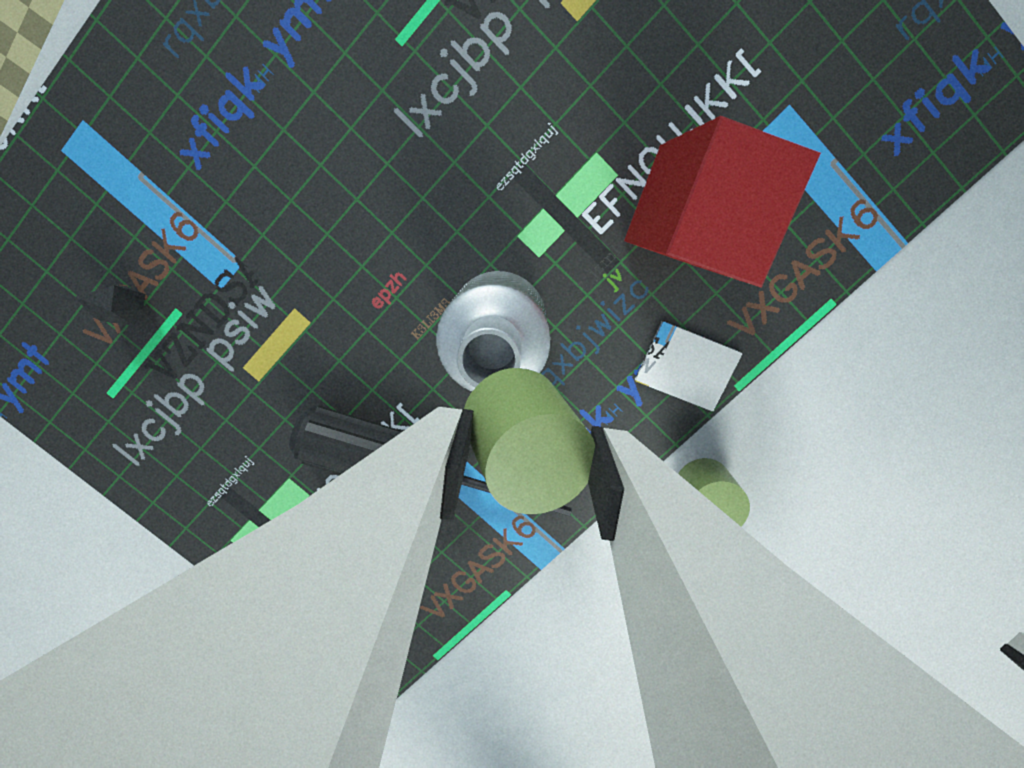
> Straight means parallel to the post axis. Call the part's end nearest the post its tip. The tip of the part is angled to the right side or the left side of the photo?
It is angled to the left side.
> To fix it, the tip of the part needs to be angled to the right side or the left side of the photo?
It needs to be angled to the right side.
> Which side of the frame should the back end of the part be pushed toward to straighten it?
Left
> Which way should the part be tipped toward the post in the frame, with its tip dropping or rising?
dropping
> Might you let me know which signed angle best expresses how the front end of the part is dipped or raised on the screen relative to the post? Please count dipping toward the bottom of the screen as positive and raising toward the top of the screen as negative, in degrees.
-9°
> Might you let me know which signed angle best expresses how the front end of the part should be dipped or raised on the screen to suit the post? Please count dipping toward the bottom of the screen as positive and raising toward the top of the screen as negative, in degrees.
+9°
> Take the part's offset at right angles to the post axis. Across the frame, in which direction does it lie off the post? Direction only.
right
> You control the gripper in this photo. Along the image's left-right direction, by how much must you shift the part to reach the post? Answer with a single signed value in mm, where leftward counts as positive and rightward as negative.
+7 mm
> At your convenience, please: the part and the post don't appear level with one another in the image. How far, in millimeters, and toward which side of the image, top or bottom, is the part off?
Toward the bottom, 4 mm
